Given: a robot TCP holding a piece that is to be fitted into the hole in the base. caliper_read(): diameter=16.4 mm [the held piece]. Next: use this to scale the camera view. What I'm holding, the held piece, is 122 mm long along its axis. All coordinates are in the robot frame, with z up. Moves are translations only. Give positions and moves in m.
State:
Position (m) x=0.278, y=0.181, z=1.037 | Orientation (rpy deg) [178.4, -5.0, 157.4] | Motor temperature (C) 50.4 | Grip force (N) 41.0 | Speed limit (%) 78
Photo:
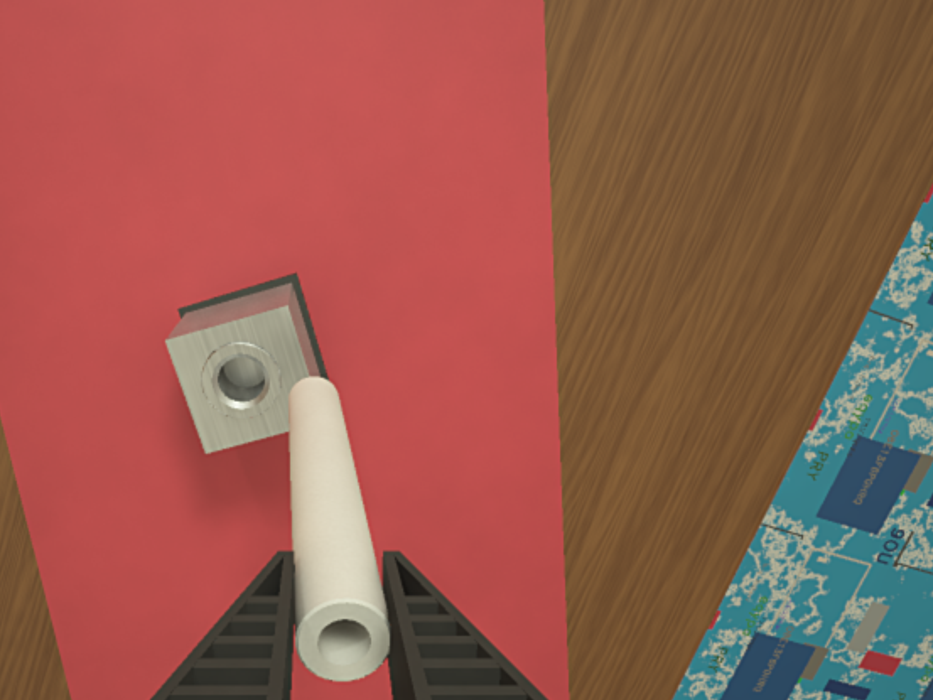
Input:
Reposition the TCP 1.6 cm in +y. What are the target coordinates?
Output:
x=0.278, y=0.197, z=1.037
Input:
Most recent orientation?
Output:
[178.4, -5.0, 157.4]
